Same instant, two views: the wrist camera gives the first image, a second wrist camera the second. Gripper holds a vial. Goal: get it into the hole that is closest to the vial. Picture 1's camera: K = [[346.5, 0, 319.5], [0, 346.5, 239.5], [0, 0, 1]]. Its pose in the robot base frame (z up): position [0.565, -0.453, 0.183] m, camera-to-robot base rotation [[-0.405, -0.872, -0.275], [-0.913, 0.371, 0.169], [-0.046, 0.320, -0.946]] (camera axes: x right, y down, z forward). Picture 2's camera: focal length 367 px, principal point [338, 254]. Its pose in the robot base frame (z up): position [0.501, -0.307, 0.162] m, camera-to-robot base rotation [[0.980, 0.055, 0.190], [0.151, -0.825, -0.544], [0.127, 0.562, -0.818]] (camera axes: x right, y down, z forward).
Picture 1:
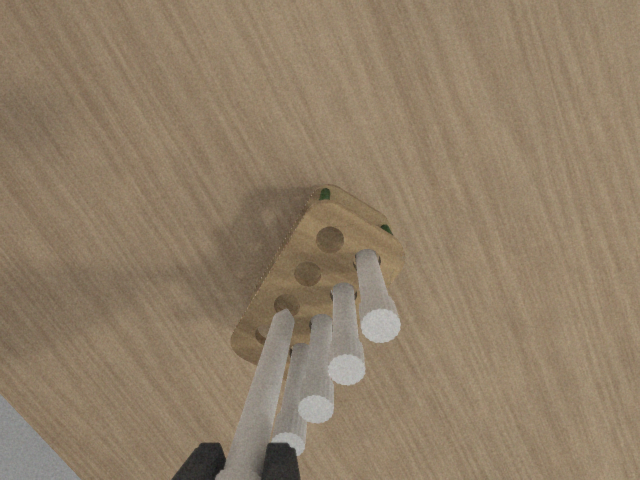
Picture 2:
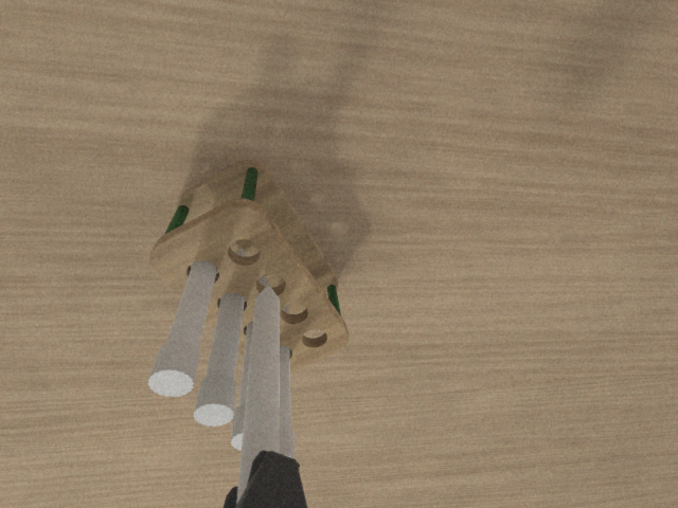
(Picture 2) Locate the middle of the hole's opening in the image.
[271, 285]

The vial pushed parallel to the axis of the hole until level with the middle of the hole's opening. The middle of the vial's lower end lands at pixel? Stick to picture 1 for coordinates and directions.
[287, 308]

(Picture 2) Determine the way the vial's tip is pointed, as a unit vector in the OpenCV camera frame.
[-0.13, -0.56, 0.82]

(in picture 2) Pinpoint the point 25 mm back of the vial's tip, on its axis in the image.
[265, 335]

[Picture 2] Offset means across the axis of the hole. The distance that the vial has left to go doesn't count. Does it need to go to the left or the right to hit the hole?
right

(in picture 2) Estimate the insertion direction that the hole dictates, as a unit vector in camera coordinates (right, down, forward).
[-0.13, -0.56, 0.82]

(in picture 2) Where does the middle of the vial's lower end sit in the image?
[268, 288]

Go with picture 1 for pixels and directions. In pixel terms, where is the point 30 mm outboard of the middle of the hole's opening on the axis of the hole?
[276, 346]

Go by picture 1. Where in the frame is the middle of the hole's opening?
[287, 305]

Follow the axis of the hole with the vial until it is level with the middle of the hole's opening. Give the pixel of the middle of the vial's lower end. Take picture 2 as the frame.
[268, 284]

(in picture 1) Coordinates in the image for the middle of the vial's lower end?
[286, 310]

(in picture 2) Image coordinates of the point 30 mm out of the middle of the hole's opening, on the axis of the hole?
[268, 342]

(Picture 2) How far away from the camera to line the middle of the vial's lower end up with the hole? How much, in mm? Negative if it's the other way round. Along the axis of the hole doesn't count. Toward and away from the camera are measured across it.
0.5

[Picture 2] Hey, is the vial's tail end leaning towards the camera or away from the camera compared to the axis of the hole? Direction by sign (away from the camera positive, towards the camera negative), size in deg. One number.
0

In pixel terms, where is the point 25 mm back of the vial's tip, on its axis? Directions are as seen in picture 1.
[277, 344]
